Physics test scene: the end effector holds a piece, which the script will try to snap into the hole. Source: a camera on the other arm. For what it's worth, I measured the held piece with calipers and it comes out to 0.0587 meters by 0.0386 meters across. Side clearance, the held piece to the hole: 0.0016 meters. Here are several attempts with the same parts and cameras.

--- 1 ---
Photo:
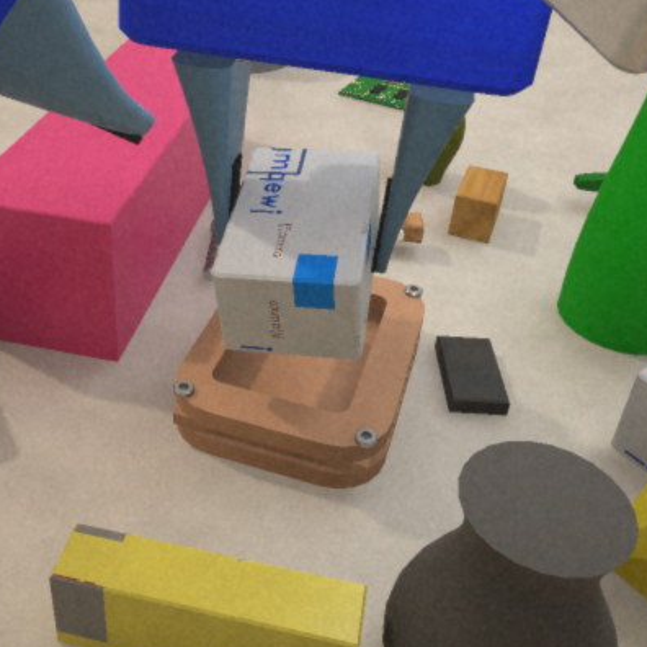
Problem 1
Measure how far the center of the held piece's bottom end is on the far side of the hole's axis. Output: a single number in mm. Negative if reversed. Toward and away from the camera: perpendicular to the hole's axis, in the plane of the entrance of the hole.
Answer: -2.7
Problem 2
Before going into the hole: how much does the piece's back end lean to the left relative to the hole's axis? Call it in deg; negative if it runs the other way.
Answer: 7
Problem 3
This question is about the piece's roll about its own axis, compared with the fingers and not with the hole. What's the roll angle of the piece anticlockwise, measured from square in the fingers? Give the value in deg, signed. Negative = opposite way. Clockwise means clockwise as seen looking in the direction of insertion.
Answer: 1
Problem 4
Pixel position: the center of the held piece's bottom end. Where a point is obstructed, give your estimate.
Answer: (306, 284)
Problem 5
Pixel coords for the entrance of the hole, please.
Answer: (305, 335)

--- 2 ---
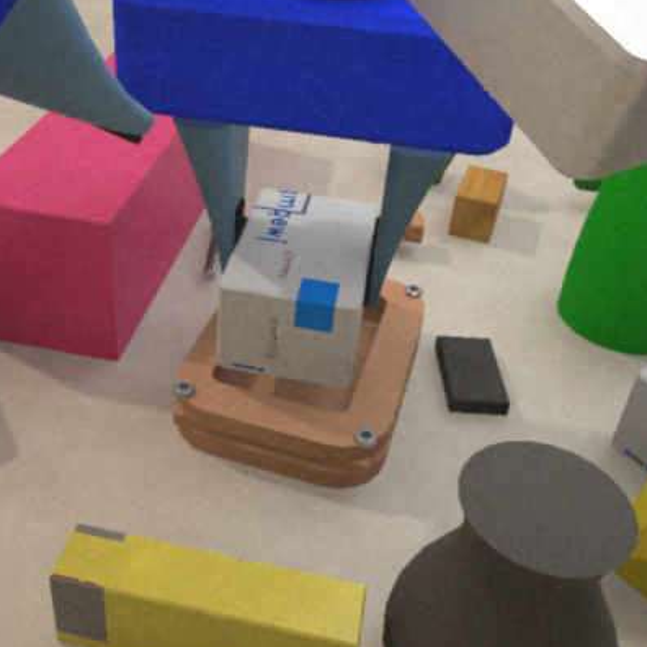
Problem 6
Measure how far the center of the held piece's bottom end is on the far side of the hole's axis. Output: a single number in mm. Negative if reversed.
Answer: 0.2
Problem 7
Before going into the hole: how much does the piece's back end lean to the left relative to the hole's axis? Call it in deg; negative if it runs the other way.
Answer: 0
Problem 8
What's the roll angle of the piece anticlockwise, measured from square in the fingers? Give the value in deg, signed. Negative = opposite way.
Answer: 0
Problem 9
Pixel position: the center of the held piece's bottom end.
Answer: (297, 319)
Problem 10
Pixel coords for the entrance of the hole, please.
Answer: (305, 335)

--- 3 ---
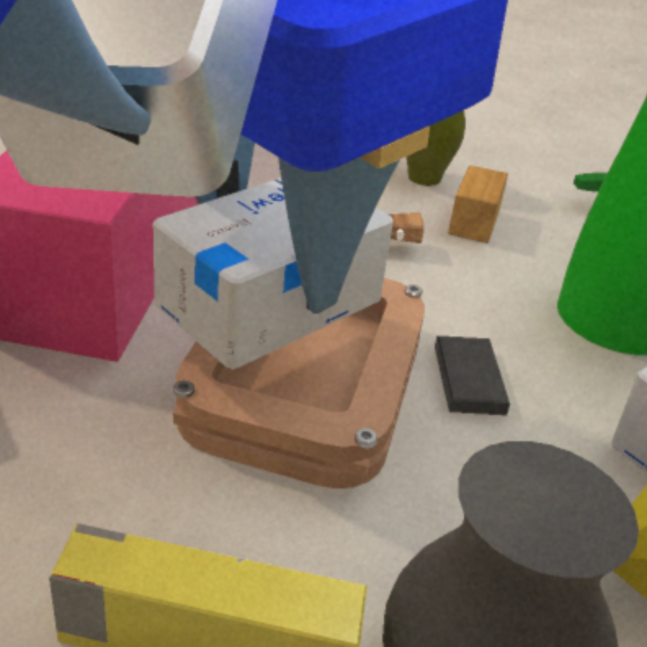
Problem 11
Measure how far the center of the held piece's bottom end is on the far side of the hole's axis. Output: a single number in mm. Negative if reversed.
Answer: -6.3
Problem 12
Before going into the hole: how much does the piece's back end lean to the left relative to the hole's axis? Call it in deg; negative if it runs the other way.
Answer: 0
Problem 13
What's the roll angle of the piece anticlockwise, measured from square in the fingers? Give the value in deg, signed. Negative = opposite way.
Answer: 0
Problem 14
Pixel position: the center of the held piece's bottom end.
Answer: (269, 302)
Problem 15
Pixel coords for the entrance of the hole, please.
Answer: (305, 335)

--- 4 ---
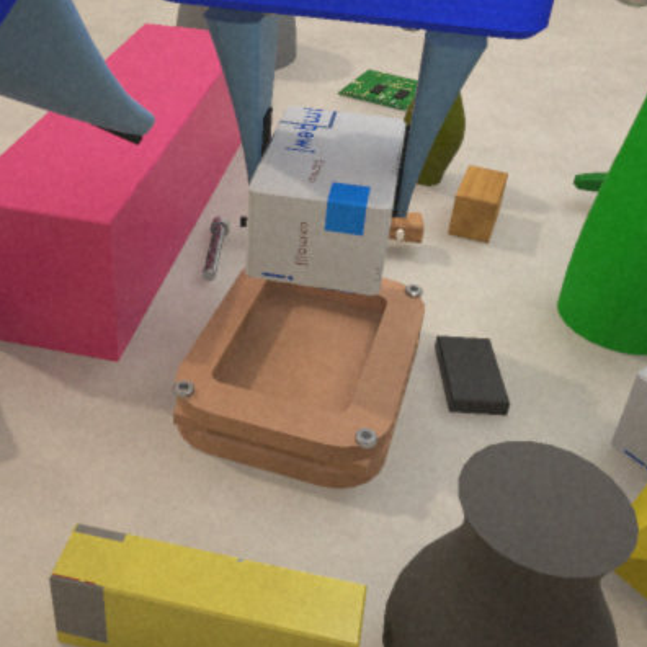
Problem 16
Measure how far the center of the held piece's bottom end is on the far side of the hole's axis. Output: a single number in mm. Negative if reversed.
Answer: 13.7
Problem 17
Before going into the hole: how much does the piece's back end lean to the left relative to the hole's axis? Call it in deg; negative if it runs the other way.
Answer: 0
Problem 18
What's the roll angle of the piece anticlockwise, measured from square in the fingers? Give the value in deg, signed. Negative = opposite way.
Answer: 0
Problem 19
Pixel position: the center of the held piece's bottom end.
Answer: (324, 235)
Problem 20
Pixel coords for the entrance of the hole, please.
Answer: (305, 335)

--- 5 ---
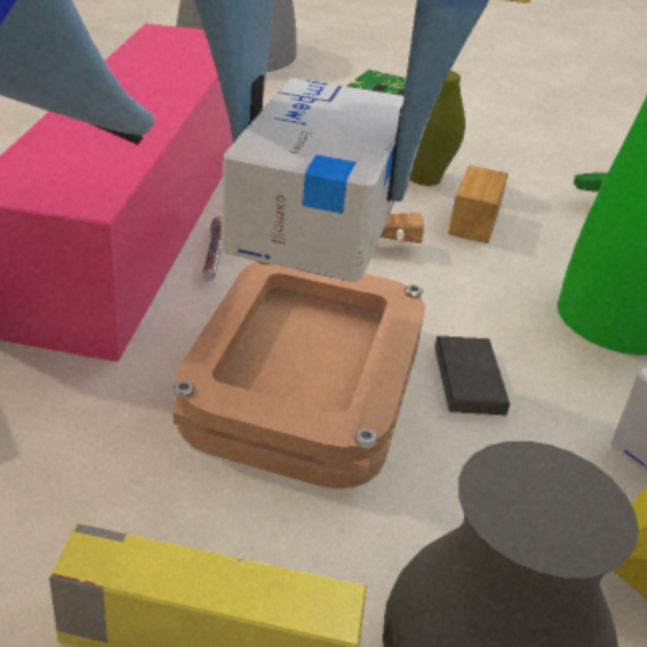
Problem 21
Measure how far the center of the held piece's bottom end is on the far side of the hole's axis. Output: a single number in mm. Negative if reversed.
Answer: 0.0
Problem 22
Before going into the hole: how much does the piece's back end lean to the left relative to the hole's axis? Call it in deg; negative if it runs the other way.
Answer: 0
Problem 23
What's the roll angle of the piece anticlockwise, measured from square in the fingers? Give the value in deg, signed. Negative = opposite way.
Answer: 0
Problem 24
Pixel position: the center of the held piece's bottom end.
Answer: (317, 217)
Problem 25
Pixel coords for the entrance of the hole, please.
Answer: (305, 335)

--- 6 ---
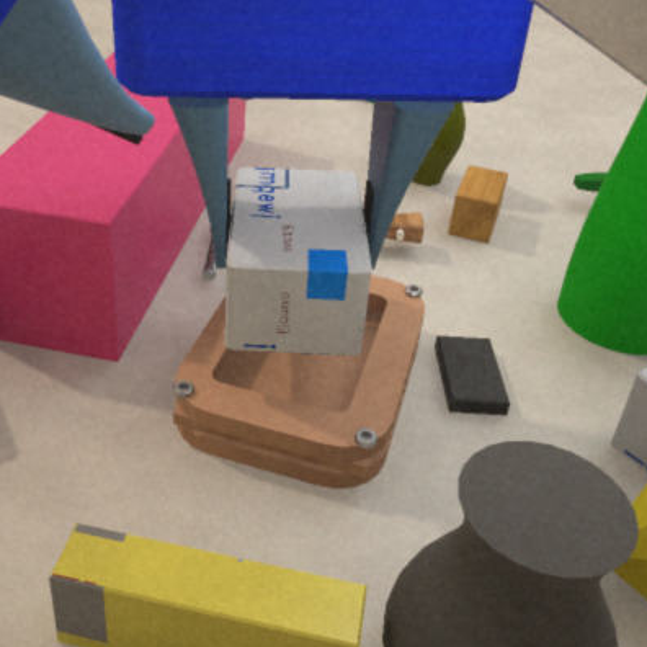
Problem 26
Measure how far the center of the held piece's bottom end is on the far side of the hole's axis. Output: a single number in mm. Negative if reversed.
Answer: 2.5
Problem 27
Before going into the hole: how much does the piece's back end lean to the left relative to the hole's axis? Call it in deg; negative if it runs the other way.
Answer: 1
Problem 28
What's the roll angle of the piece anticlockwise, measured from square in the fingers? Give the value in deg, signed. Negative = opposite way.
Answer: -4
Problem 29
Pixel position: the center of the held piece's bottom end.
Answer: (292, 295)
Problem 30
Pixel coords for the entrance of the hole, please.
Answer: (305, 335)

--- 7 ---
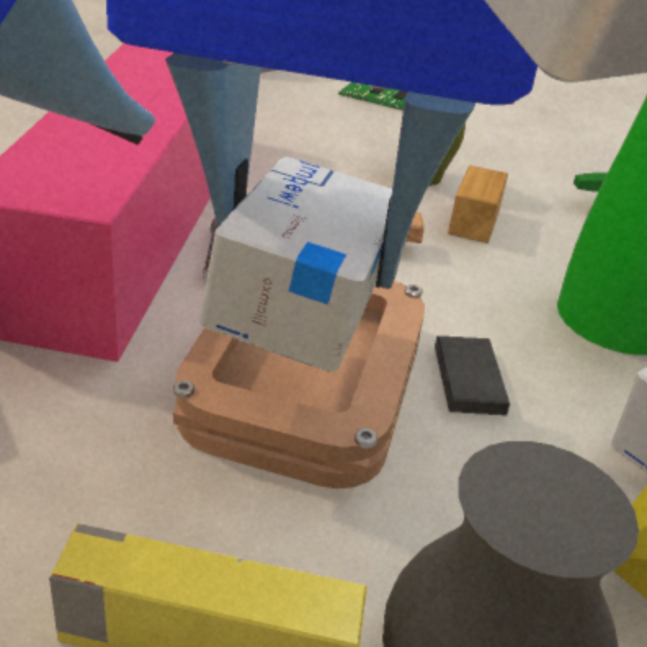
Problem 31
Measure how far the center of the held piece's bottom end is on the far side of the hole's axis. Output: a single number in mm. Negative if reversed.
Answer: -13.9
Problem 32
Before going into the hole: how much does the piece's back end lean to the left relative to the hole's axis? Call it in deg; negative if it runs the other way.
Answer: -7
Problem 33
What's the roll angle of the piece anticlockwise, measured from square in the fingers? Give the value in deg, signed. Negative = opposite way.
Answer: 0
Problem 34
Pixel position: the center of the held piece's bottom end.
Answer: (295, 298)
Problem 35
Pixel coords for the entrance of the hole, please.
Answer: (305, 335)

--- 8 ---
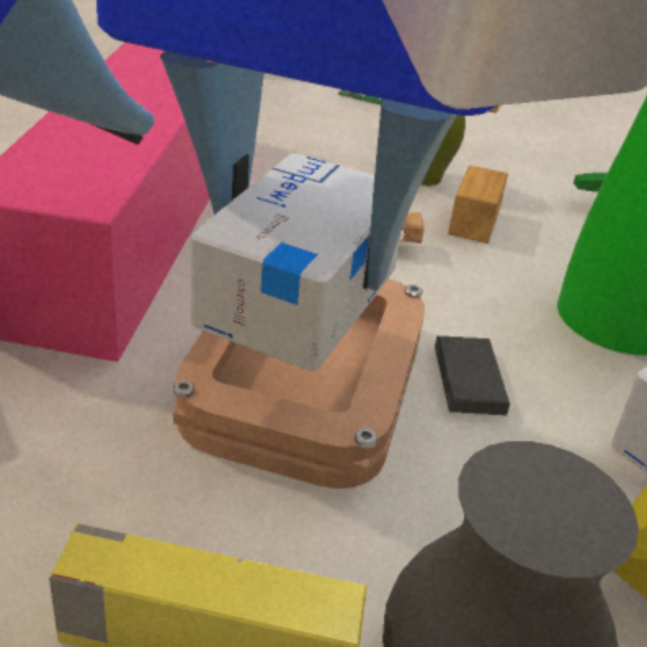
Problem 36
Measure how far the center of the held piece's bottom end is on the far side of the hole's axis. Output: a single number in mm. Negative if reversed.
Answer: -12.4
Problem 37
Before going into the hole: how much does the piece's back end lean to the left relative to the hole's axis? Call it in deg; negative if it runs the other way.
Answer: 0
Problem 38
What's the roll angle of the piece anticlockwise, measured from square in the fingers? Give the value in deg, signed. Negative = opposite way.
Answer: -3
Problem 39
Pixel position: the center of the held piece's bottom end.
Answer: (298, 295)
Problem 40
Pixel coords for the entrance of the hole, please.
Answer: (305, 335)
